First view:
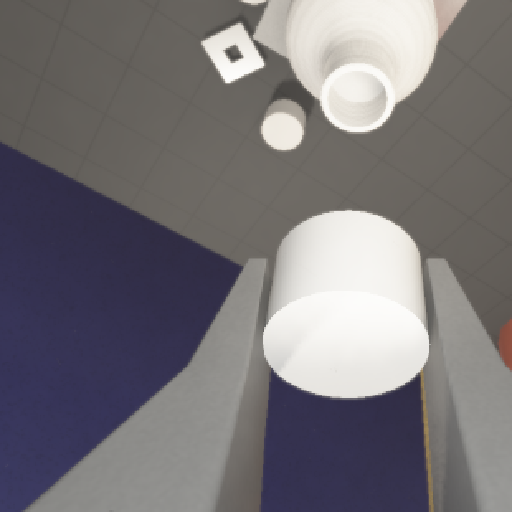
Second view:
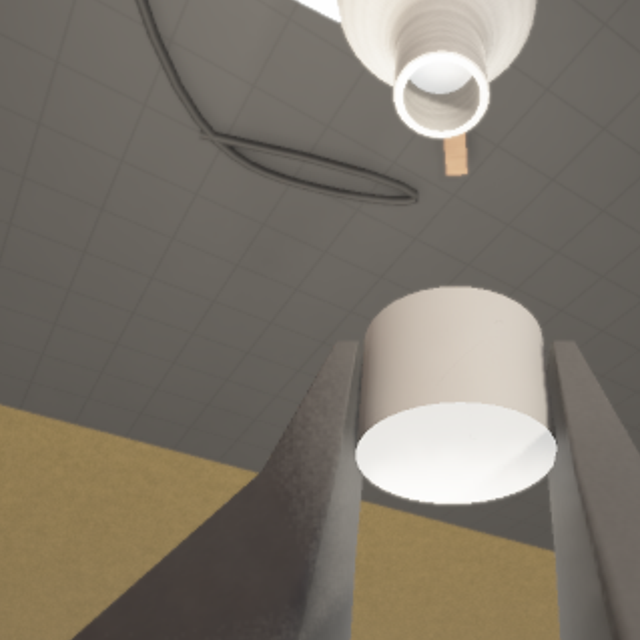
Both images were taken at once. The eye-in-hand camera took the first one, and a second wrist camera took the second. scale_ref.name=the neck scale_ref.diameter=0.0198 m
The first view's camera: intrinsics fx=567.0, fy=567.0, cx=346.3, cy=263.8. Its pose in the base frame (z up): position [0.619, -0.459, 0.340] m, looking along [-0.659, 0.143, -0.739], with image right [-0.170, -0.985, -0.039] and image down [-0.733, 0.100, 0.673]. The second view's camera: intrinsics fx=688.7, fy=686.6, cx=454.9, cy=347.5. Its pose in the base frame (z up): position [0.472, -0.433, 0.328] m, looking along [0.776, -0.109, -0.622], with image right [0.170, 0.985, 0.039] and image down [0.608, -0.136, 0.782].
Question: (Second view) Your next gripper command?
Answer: It's lined up and straight, so push it straight on.
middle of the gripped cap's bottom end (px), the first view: (348, 267)
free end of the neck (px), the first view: (357, 100)
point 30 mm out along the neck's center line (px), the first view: (354, 160)
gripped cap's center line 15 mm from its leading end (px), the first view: (346, 330)
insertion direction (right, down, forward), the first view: [0.04, -0.67, 0.74]
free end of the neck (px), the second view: (441, 97)
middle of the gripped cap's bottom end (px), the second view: (453, 346)
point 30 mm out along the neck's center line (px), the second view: (446, 189)
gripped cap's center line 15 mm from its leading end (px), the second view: (456, 433)
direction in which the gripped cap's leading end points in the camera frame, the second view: [-0.02, -0.78, 0.62]
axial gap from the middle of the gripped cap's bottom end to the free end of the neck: 66 mm
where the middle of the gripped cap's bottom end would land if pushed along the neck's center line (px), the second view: (441, 98)
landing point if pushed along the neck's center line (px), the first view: (357, 99)
